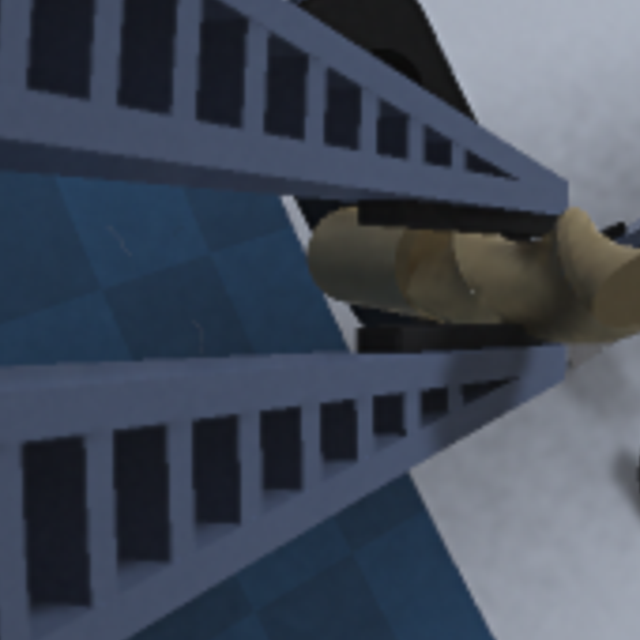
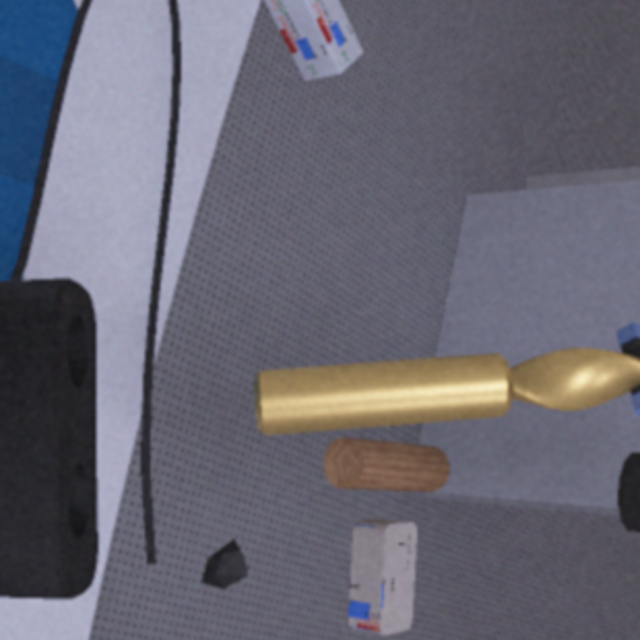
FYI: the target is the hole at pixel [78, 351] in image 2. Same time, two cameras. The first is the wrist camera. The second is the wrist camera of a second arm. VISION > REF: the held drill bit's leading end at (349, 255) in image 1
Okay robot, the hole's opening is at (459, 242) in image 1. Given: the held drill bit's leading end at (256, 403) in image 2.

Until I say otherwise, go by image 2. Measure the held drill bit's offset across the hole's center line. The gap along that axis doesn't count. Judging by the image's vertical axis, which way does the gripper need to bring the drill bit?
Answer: Up
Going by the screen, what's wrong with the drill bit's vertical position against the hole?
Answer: It's low
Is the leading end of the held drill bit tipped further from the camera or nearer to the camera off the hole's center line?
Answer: nearer
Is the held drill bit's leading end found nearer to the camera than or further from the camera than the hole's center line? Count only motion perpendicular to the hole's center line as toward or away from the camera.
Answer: further
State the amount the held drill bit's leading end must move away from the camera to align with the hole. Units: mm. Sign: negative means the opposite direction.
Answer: -23.0
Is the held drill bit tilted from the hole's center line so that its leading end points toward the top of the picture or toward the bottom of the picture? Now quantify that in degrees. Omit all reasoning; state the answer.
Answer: down, 4 degrees
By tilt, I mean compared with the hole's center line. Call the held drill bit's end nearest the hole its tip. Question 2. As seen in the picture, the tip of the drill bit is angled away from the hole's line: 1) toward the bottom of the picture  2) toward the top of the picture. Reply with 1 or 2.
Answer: 1
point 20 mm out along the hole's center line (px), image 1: (505, 230)
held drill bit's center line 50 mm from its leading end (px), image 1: (459, 265)
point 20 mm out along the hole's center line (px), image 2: (195, 348)
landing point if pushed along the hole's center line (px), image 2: (114, 405)
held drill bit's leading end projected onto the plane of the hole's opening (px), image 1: (300, 270)
